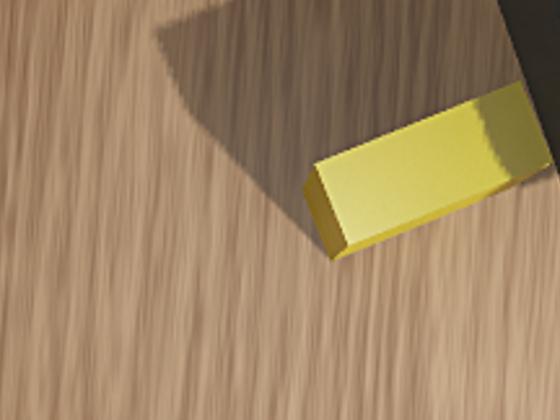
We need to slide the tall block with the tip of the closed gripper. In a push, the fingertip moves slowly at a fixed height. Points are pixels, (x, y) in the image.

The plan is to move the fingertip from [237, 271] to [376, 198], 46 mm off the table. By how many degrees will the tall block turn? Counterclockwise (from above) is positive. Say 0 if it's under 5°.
0
